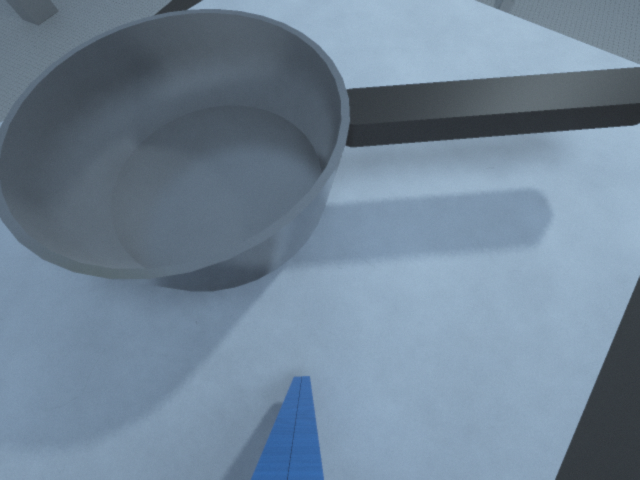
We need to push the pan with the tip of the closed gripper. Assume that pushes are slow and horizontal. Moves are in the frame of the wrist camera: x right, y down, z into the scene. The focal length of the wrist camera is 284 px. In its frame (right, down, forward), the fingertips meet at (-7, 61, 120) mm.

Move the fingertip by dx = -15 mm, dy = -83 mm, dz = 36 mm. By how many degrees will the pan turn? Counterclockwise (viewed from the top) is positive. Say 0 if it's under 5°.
13

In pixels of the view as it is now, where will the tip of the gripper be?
(279, 200)

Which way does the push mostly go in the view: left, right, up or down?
up

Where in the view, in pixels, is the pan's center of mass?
(226, 162)

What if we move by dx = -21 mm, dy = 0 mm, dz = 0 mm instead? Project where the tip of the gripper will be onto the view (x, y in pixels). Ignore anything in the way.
(252, 384)

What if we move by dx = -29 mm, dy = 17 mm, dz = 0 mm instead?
(233, 424)
